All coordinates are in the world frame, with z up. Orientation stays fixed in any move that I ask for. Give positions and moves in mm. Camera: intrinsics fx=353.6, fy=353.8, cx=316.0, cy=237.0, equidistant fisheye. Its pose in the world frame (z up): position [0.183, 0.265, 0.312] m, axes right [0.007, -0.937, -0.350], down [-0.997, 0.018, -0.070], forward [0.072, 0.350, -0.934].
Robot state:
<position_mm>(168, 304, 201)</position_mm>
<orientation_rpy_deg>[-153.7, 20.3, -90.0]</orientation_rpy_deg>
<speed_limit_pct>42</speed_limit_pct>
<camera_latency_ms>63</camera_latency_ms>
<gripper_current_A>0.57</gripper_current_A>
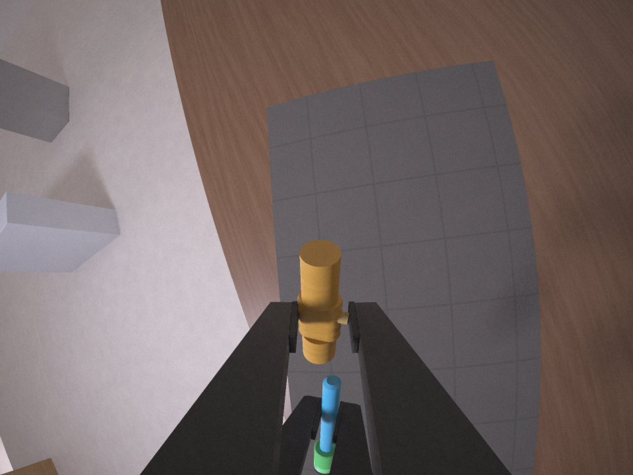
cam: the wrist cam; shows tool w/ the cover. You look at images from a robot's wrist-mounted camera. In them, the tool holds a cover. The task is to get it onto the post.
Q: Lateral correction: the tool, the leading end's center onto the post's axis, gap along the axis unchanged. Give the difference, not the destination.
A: (-6, -7, 5)
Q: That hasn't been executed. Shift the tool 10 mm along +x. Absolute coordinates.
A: (178, 304, 201)
